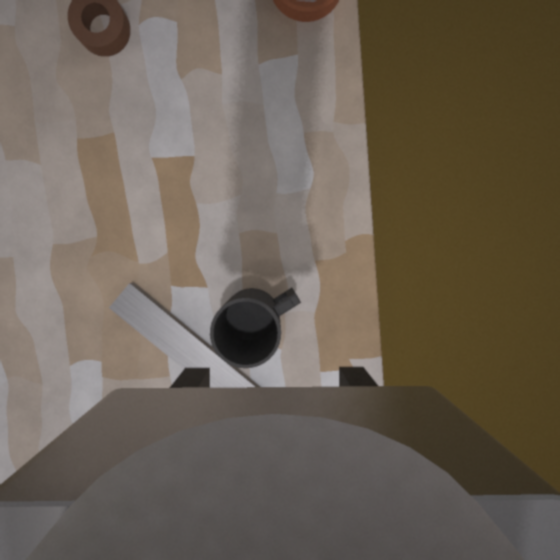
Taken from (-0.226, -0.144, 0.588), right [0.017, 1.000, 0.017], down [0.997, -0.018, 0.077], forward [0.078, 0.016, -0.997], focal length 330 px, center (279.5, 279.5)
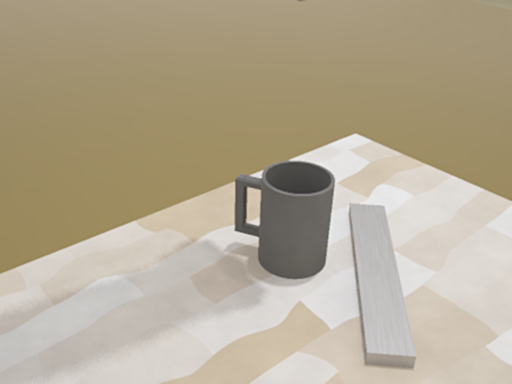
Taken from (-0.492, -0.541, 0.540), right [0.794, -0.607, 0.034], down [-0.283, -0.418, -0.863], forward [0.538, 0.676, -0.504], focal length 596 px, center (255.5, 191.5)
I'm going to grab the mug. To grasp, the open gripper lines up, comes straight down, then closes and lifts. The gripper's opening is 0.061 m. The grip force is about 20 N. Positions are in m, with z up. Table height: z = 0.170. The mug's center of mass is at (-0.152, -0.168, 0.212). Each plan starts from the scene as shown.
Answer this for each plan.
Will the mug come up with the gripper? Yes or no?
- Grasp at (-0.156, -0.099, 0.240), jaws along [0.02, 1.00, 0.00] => No
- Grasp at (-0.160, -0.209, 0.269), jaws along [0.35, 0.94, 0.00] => No
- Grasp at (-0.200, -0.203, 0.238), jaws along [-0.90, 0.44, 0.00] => No
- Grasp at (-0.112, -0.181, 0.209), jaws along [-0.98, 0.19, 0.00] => Yes
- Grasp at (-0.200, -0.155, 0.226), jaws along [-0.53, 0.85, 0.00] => No
